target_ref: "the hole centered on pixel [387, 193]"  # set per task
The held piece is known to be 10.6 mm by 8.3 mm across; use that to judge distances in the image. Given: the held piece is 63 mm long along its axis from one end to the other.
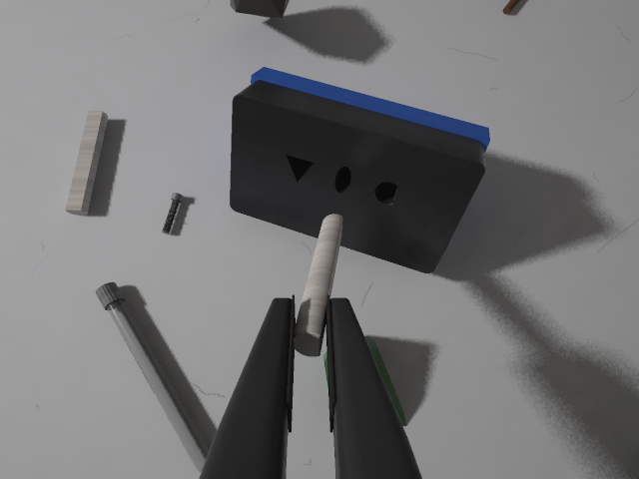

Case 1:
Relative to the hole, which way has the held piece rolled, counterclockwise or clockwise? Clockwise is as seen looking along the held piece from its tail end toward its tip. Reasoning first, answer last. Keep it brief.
Across its tip, its midline runs from (325, 223) to (345, 225)
Matched to the hole, that would run from (325, 222) to (345, 227)
So it's rolled about 10° counterclockwise
Answer: counterclockwise
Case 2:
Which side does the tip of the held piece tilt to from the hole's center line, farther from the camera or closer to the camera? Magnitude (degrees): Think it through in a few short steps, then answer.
Tip at (335, 224)
50 mm back along its center line: (316, 312)
If it were straight, that would be at (295, 314)
The difference has a component of 8.1 px closer to the camera
At about 2.05 px/mm, that's 8.1 / 2.05 = 4.0 mm
Its tail end leans asin(4.0 / 50) = 5° that way, so its tip points farther from the camera
Answer: 5° farther
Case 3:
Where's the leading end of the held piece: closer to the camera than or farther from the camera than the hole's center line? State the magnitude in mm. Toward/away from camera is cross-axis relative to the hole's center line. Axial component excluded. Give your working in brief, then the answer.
Tip at (335, 224), hole at (387, 193)
Gap along the axis ≈ 23.2 mm
Pushed straight in, it lands at (348, 195)
Its miss has a component of 15.4 px farther from the camera
Scale that way ≈ 1.92 px/mm
Offset = 15.4 / 1.92 = 8.0 mm
Answer: 8.0 mm farther
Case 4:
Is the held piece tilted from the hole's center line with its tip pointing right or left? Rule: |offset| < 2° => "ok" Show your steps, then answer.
Tip at (335, 224)
50 mm back along its center line: (316, 312)
If it were straight, that would be at (295, 314)
The difference has a component of 19.7 px right
At about 3.22 px/mm, that's 19.7 / 3.22 = 6.1 mm
Its tail end leans asin(6.1 / 50) = 7° that way, so its tip points left
Answer: left
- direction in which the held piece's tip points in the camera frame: [0.16, -0.57, 0.81]
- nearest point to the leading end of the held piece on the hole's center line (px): (378, 223)
